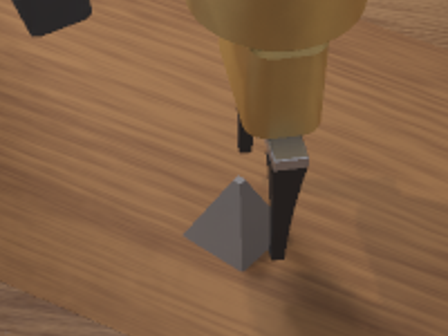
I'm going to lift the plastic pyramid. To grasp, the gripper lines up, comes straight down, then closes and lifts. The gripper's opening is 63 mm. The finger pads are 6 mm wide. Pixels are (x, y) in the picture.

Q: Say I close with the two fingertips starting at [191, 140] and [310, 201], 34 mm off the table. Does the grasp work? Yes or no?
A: No
